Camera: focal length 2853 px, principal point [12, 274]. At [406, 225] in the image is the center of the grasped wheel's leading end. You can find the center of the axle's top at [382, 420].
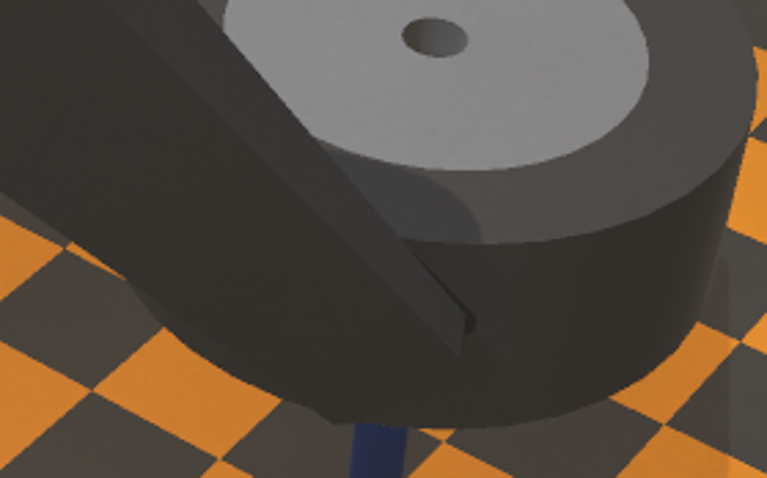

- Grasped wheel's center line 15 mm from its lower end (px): [427, 86]
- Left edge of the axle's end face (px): [354, 416]
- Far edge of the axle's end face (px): [384, 401]
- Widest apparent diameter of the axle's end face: 55 px
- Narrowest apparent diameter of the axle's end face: 37 px
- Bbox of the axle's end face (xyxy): [354, 401, 409, 438]
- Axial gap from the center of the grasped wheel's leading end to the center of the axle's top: 23 mm
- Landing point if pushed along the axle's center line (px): [384, 420]
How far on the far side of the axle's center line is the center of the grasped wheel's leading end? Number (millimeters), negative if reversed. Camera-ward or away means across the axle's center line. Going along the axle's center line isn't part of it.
0
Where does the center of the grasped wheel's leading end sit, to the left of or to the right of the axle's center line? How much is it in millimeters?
0 mm
